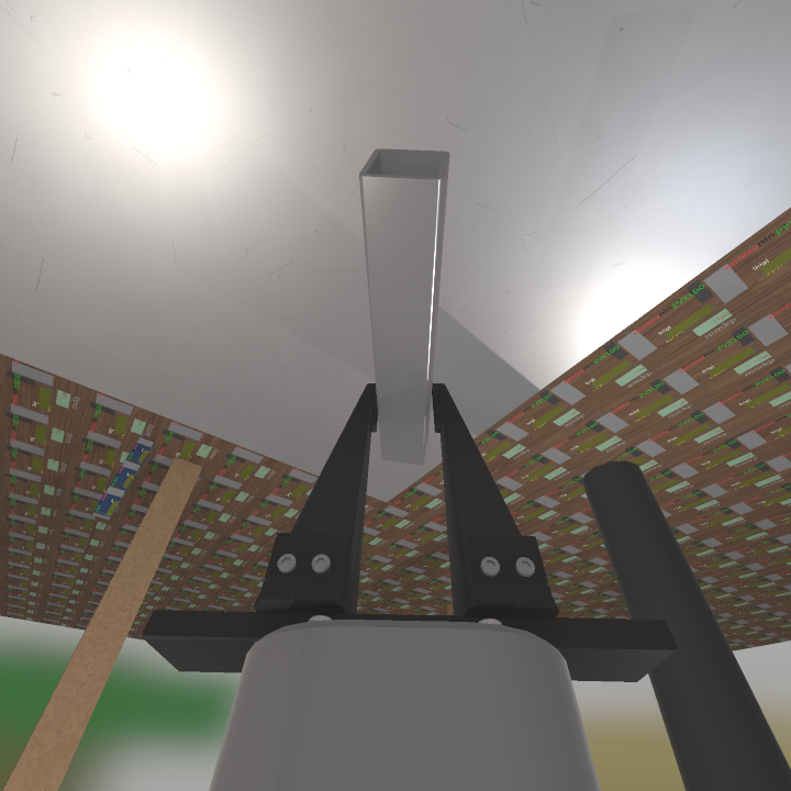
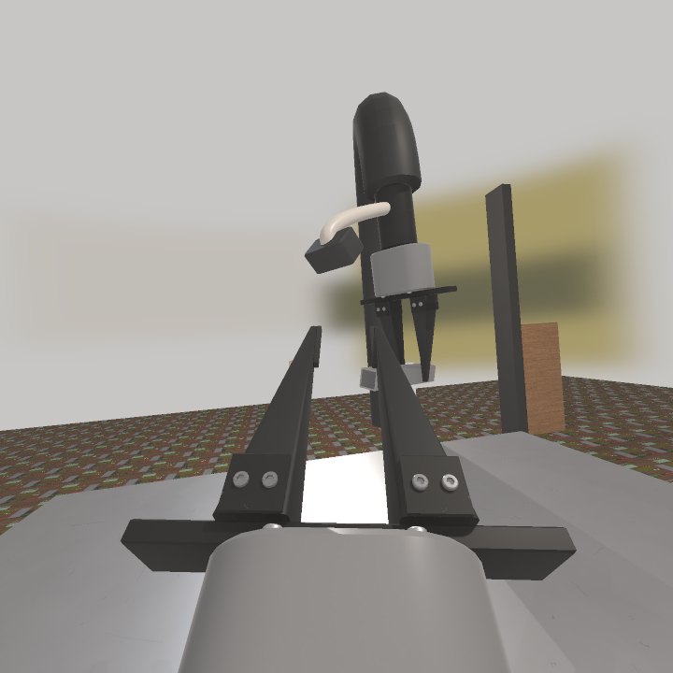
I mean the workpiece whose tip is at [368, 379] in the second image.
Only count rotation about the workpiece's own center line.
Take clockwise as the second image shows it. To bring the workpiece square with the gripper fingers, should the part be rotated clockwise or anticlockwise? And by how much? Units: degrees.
Anticlockwise, 9°
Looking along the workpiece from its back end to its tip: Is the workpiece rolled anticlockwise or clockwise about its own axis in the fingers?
Anticlockwise
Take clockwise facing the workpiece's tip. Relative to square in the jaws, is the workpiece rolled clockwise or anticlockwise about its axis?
Clockwise
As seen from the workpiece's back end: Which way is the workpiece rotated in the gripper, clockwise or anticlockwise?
Anticlockwise
